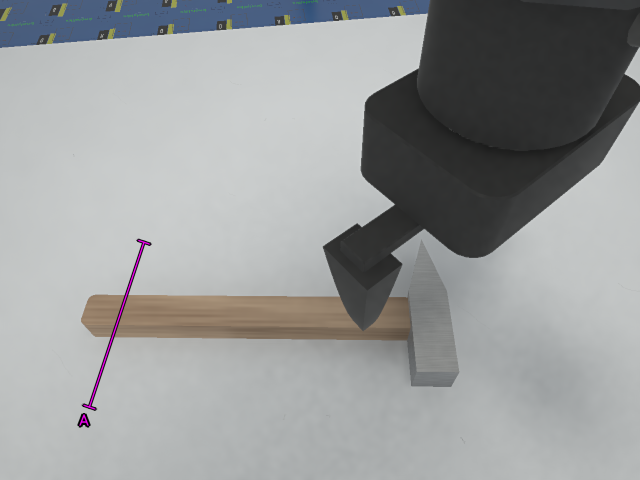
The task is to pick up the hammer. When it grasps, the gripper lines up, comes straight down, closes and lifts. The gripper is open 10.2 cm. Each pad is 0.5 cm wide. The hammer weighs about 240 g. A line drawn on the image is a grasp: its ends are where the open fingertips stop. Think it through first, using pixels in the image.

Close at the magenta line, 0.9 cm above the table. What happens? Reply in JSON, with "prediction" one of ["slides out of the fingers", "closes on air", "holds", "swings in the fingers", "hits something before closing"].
Open fingertips: [89, 407] and [143, 242]
Way in: clear.
The fingers overlap it by 0.7 cm from their tips.
Width at the pads: 1.8 cm
Once gripped, the pads press on it head-on.
Weight: about 240 g
Center of mass: [404, 321], 15.9 cm horizontally from the middle of where it's gripped
That's more twist than the pads can resist.
Answer: {"prediction": "swings in the fingers"}
